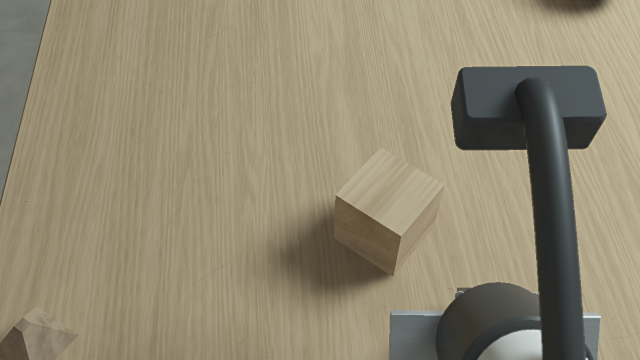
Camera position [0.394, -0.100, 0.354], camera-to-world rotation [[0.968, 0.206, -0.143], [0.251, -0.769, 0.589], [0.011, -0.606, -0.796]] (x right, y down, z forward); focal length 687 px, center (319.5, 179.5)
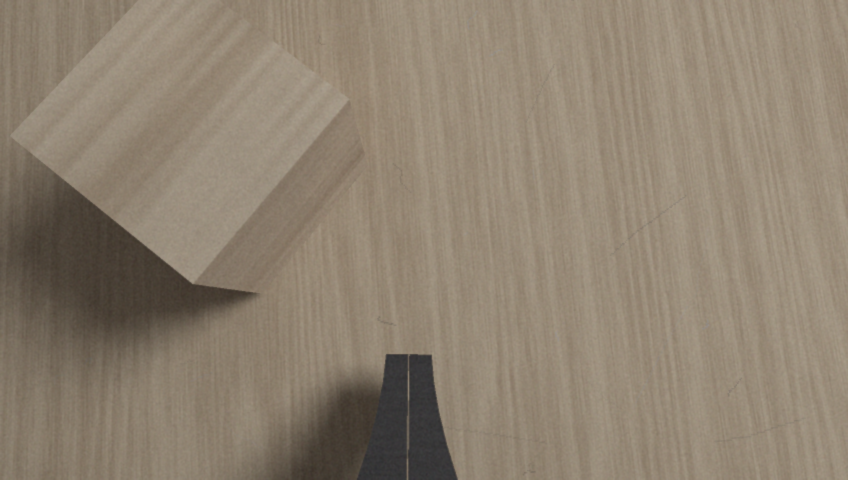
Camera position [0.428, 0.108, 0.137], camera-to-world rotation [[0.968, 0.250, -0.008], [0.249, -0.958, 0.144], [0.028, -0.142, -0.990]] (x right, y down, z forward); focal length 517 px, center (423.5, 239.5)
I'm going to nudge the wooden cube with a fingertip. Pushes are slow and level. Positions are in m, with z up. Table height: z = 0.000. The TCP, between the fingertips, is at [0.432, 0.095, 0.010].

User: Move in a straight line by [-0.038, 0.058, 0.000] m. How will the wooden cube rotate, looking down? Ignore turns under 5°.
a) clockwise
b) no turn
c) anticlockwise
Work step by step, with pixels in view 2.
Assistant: The push goes from [408, 369] to [322, 109].
In view 2, it goes mostly up.
The center of mass is at [224, 153]. Projected to the push's height, it's at [241, 168].
The push's line passes right of the center of mass.
Pushing up, right of the center of mass, turns it counterclockwise.
Answer: c
